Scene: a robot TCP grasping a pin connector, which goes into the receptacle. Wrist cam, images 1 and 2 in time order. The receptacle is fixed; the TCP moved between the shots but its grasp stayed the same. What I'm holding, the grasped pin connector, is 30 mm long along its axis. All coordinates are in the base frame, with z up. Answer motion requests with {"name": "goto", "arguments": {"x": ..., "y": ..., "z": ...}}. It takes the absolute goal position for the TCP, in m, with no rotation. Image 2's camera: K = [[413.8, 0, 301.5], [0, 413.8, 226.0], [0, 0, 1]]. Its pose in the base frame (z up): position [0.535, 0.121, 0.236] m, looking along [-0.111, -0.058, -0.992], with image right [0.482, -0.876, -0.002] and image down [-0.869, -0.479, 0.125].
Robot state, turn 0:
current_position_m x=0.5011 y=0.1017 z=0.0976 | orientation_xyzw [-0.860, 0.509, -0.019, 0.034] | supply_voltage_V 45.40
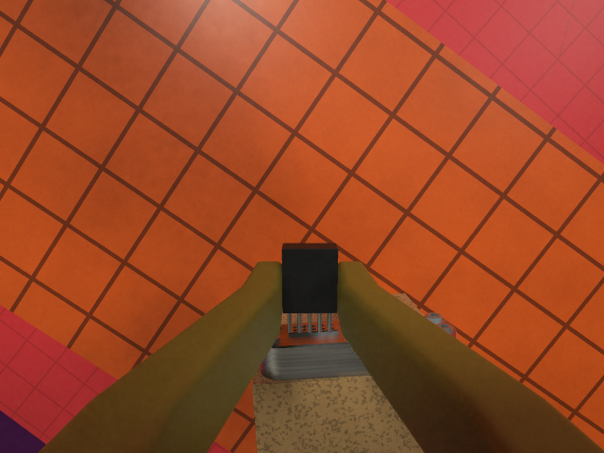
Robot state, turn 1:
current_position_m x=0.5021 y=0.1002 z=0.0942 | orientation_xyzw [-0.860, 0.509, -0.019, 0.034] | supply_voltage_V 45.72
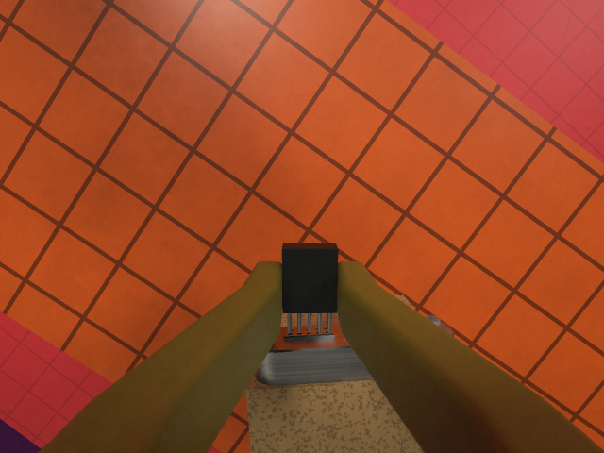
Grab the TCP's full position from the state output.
x=0.5021 y=0.1002 z=0.0942
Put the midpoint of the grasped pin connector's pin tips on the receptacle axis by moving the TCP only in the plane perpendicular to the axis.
{"name": "goto", "arguments": {"x": 0.5019, "y": 0.1006, "z": 0.0828}}
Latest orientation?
[-0.860, 0.509, -0.019, 0.034]
